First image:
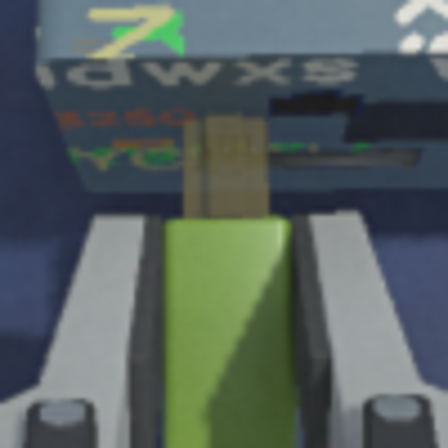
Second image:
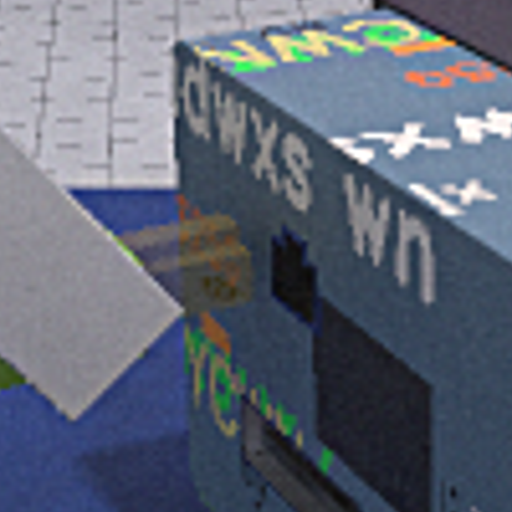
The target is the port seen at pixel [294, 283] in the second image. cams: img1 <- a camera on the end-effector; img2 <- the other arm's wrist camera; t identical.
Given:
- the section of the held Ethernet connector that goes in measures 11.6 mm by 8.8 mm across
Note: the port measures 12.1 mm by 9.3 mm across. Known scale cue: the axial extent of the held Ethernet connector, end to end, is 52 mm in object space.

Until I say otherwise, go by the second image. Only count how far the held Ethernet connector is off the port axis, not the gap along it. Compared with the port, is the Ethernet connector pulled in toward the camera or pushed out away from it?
Pushed out
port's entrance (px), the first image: (315, 105)
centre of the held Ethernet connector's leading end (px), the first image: (224, 125)
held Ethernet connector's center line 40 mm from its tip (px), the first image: (230, 415)
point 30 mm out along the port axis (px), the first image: (324, 317)
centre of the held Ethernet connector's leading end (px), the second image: (234, 260)
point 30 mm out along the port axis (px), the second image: (56, 330)
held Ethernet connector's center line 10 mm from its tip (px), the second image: (159, 277)
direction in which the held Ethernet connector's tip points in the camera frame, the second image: [0.92, -0.24, 0.31]
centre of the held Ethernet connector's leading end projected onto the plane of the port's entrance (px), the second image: (251, 257)
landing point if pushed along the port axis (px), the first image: (224, 110)
